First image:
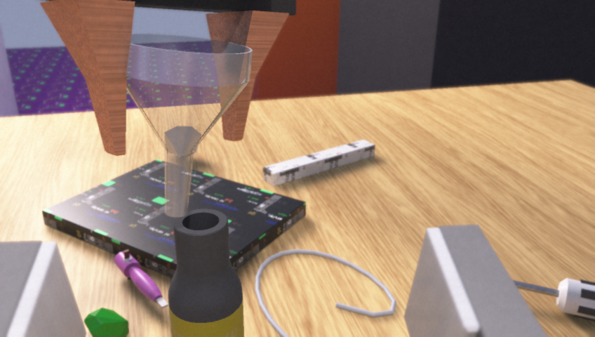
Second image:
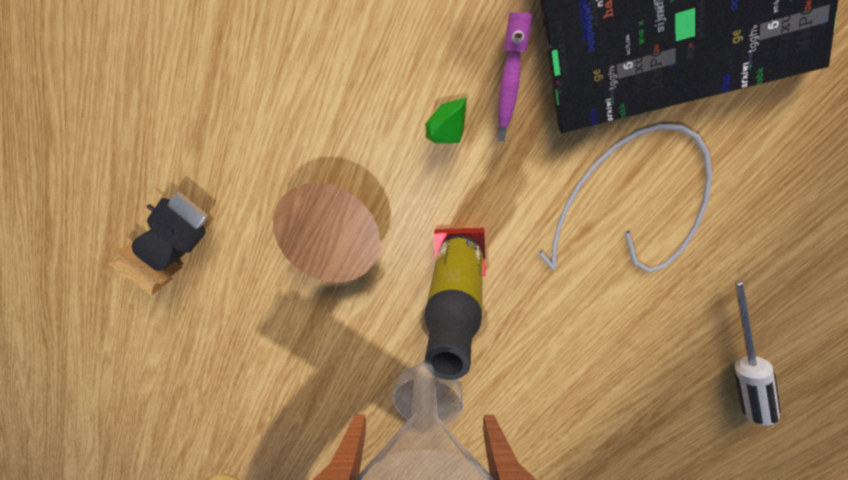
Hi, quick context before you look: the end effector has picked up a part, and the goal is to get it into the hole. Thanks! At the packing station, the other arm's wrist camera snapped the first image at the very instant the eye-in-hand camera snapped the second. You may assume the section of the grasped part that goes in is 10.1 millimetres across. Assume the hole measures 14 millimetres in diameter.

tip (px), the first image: [176, 212]
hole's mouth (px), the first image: [200, 221]
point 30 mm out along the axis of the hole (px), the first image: [195, 147]
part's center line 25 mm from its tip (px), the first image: [179, 147]
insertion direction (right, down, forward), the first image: [-0.01, 0.92, 0.39]
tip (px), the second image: [424, 369]
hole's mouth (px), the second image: [447, 363]
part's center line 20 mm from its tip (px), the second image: [424, 409]
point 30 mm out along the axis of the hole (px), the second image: [440, 422]
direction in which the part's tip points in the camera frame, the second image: [0.00, -0.47, 0.89]
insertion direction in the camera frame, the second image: [0.14, -0.46, 0.88]
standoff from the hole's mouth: 6.3 mm
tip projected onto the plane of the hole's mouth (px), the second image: [426, 359]
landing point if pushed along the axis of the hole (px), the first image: [177, 227]
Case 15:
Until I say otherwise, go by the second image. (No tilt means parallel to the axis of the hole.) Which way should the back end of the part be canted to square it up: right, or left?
It should be canted left.
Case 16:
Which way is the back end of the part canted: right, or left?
It's canted right.
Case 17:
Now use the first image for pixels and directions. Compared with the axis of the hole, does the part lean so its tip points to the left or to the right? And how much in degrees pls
left, 7°
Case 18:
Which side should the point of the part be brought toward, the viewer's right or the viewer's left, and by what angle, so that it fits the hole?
The viewer's right, 7°
